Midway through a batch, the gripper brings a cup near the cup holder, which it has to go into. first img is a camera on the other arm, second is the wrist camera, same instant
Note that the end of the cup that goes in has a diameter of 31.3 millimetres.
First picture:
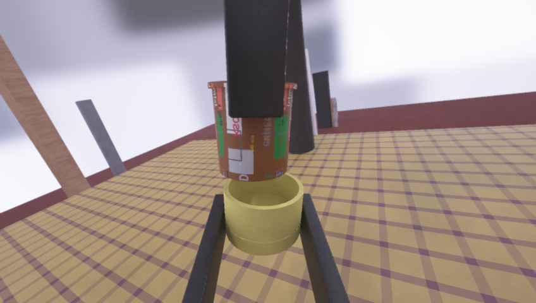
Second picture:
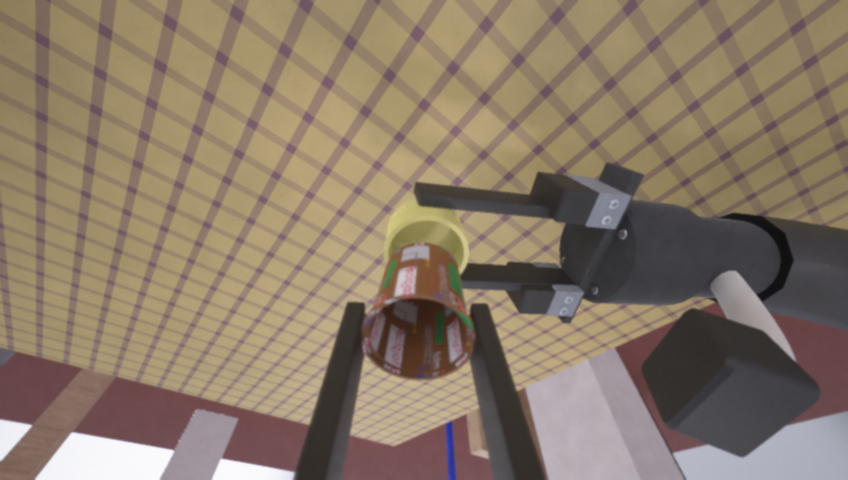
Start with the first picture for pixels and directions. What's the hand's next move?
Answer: Swing the cup's tail end 4 degrees to the near side, pivoting on its leading end. Move the cup 4.8 mm right and 1.2 mm to the near side. Then slide it straight in.
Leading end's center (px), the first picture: (253, 167)
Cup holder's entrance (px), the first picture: (263, 185)
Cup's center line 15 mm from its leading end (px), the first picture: (253, 136)
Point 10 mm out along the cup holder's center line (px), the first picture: (264, 165)
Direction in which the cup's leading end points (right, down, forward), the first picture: [-0.01, 0.96, 0.26]
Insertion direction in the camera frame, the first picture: [-0.02, 0.95, 0.32]
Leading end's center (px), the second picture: (422, 274)
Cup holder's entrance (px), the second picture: (426, 255)
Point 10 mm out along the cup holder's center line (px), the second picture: (427, 267)
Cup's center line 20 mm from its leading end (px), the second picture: (420, 305)
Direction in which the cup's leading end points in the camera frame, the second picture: [0.03, -0.45, 0.89]
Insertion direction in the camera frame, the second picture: [-0.03, -0.45, 0.89]
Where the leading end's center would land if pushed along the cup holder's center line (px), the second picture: (421, 263)
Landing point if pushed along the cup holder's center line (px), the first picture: (253, 183)
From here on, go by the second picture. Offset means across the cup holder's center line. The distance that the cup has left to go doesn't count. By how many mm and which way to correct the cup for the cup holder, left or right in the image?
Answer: 2.2 mm right
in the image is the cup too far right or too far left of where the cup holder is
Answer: too far left
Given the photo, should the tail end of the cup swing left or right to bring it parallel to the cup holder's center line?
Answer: Right
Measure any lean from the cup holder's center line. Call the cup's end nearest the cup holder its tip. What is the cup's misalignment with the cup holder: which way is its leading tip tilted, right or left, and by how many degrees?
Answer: Right, 4 degrees
